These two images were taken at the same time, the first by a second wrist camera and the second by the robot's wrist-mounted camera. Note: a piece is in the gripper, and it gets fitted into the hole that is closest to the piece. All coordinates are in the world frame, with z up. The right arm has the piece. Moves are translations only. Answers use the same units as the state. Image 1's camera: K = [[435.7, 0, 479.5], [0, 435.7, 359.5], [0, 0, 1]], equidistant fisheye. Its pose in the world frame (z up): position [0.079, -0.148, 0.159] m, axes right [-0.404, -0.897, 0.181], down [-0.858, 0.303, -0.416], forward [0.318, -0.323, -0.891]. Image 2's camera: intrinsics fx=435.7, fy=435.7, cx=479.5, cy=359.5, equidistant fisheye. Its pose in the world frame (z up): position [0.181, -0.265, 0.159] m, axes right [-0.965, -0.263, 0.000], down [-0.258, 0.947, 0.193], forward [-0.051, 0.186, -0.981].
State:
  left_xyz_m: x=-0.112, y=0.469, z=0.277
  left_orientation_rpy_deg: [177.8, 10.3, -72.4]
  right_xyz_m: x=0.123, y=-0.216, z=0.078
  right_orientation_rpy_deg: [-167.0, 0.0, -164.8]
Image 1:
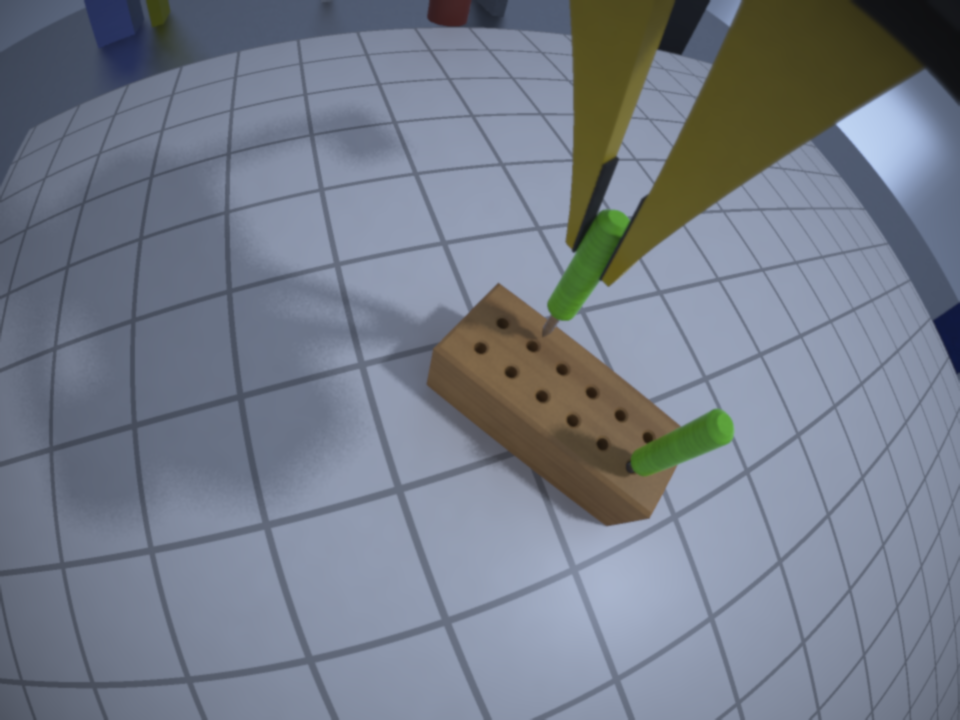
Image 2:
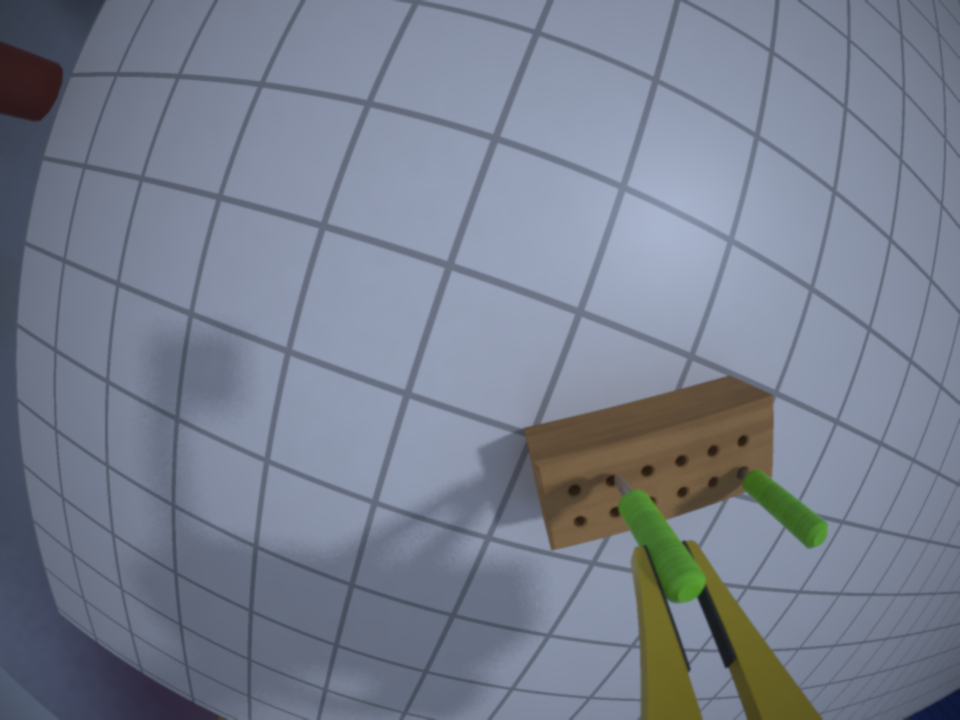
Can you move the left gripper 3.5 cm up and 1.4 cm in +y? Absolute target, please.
x=-0.112, y=0.483, z=0.312

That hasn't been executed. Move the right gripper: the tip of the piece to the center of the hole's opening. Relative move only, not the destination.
x=-0.001, y=0.003, z=-0.002
